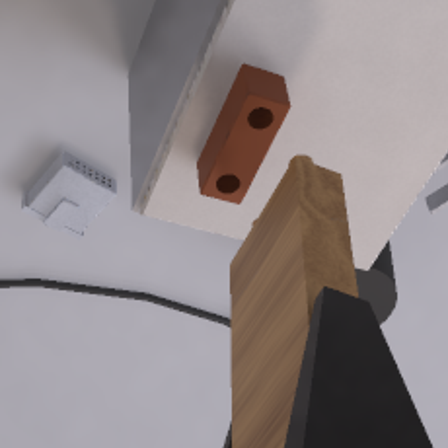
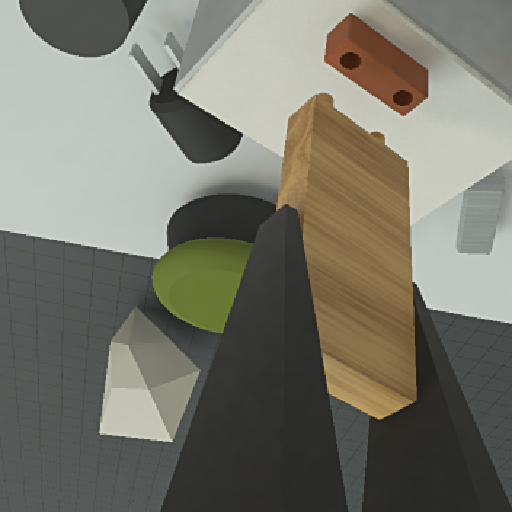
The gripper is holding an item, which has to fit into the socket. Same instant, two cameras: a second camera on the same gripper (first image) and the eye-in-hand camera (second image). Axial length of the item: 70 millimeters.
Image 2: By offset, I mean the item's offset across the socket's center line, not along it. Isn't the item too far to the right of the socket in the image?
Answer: No
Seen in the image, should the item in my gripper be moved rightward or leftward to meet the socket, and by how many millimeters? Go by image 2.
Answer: Rightward, 5.6 mm
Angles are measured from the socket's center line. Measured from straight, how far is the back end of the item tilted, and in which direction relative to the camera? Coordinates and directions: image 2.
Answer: 4°, toward the camera
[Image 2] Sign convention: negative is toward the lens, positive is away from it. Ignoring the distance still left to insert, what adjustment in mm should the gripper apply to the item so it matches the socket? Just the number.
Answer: -5.0
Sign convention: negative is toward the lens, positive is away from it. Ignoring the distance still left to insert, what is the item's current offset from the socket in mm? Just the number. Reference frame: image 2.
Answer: 5.0
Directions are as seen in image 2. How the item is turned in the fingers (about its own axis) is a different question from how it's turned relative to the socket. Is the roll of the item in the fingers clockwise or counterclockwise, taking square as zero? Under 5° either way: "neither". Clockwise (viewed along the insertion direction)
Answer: neither
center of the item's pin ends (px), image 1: (281, 194)
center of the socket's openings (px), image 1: (243, 152)
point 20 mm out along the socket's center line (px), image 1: (254, 221)
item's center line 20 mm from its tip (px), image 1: (286, 267)
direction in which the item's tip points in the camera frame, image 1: [-0.04, -0.74, 0.67]
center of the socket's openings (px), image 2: (377, 80)
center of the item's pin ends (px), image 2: (350, 118)
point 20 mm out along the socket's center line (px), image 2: (374, 140)
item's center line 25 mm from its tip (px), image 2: (347, 194)
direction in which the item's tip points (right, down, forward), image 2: [0.04, -0.72, 0.69]
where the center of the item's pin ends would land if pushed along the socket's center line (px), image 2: (352, 95)
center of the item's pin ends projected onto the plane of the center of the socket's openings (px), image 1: (276, 167)
